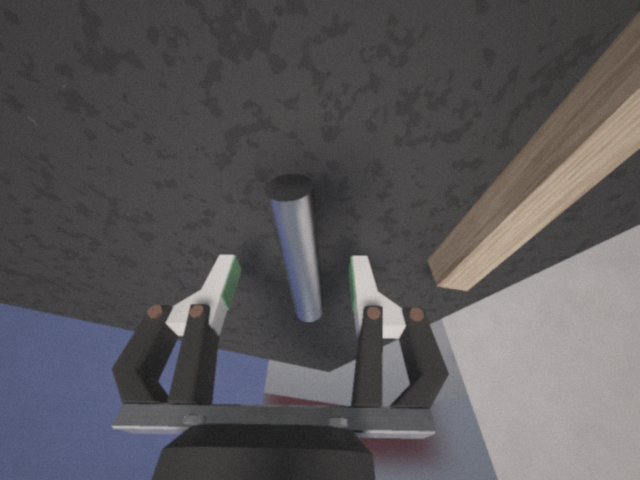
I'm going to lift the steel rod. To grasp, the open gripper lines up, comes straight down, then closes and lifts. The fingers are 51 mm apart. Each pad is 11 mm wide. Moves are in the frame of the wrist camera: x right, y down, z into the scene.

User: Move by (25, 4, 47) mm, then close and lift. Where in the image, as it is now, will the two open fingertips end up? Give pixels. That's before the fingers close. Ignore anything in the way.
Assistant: (300, 262) and (378, 263)

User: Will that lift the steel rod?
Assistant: No.
